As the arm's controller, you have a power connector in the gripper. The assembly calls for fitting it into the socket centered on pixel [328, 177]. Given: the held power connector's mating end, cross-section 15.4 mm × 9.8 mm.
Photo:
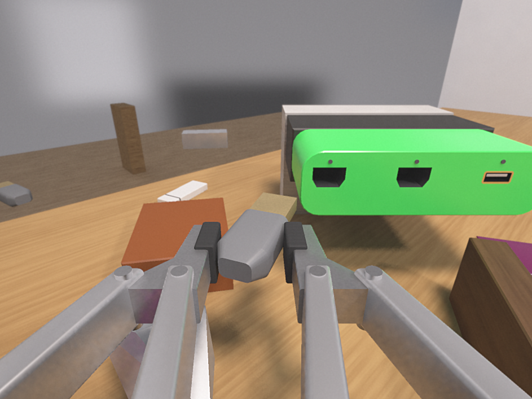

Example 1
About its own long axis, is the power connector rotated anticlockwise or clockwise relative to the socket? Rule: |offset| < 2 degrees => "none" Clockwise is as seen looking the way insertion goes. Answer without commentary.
none

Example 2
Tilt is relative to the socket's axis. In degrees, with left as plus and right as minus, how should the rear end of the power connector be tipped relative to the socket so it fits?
-20°

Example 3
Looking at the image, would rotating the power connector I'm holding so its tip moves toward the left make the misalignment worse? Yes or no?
No

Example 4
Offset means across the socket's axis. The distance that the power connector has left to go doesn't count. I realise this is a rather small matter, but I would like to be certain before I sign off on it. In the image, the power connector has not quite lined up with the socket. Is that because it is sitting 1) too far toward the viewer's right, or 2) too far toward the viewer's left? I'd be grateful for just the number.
2

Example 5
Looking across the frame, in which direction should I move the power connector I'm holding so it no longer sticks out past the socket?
To the right.

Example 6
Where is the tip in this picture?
(279, 204)

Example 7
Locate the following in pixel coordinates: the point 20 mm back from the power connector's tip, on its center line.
(263, 227)

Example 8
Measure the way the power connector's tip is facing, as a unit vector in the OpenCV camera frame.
[0.35, -0.43, 0.83]

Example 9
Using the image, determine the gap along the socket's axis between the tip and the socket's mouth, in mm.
13

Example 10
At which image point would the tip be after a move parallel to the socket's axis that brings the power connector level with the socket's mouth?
(278, 192)

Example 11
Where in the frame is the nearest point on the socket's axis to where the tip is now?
(334, 188)
